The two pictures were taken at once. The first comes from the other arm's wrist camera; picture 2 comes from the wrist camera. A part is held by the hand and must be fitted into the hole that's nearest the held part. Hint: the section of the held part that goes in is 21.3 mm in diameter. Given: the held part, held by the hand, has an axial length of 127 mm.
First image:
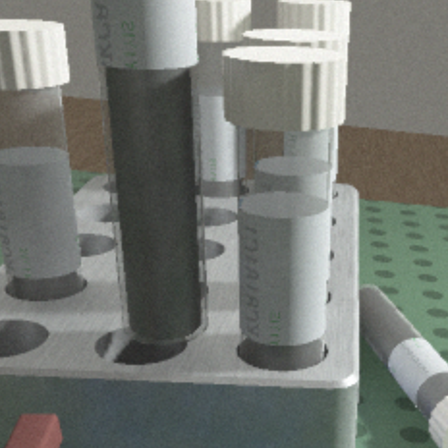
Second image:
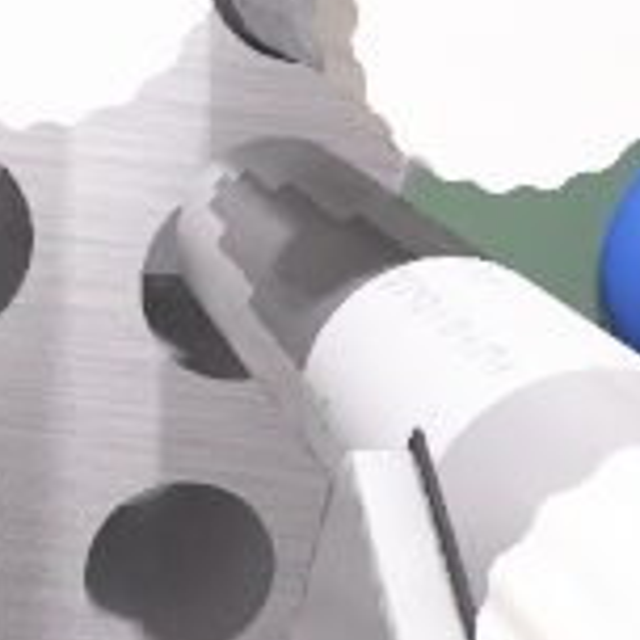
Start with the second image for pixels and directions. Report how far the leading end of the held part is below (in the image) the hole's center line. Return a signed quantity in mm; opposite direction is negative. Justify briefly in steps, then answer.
Tip at [270, 232], hole at [242, 282]
Gap along the axis ≈ 4.9 mm
Pushed straight in, it lands at [261, 223]
Its miss has a component of 58.5 px up in the image
Scale that way ≈ 8.76 px/mm
Offset = 58.5 / 8.76 = 6.7 mm
Final answer: -6.7
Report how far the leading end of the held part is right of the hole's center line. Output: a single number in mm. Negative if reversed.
1.7
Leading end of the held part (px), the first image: [166, 329]
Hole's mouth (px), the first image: [141, 344]
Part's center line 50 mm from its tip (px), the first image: [151, 124]
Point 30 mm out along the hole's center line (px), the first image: [131, 230]
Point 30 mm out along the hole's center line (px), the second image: [299, 349]
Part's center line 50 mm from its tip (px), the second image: [391, 349]
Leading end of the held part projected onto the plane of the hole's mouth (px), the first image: [167, 346]
